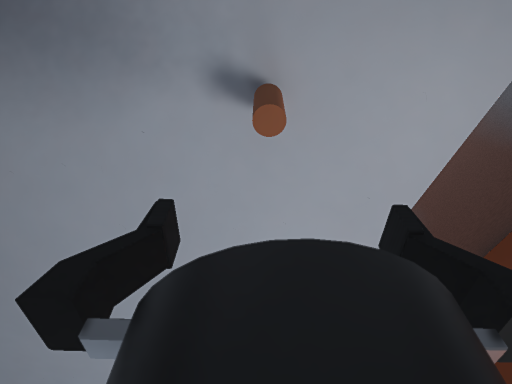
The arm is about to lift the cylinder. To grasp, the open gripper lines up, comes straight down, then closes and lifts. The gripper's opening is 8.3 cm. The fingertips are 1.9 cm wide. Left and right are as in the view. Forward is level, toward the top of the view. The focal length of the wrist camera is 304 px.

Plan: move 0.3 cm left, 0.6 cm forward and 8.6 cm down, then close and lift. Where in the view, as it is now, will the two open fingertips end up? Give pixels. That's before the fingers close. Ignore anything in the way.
(202, 124) and (335, 127)

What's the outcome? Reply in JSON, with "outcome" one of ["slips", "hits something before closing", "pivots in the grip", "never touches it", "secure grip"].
{"outcome": "never touches it"}

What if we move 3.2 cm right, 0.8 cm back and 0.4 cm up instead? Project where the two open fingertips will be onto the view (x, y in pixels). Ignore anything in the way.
(257, 241) and (462, 246)

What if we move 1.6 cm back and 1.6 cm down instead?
(190, 223) and (365, 228)

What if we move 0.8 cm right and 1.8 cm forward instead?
(192, 182) and (418, 188)

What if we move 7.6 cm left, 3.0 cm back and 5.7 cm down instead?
(82, 198) and (217, 201)
